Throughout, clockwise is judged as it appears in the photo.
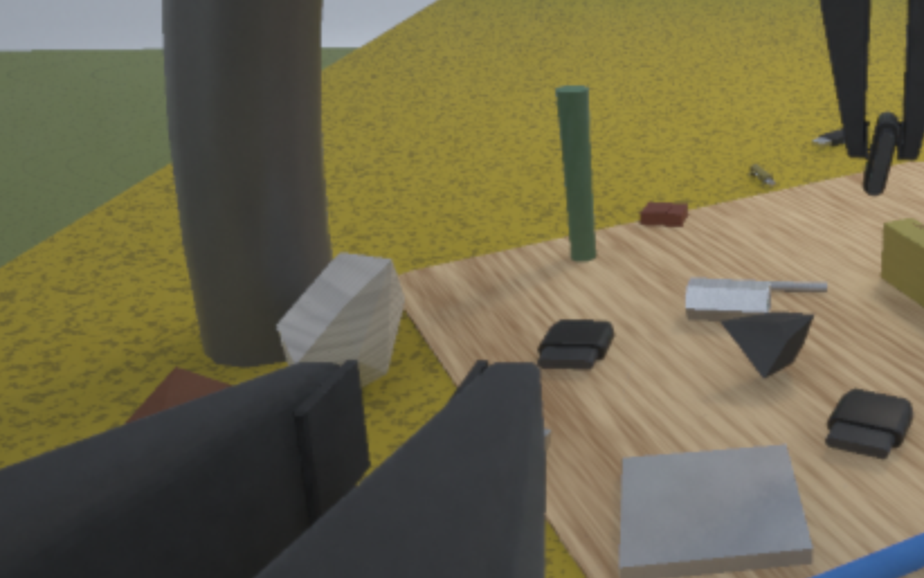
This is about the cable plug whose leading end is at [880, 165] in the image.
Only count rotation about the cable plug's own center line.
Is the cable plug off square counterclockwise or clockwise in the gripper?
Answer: clockwise
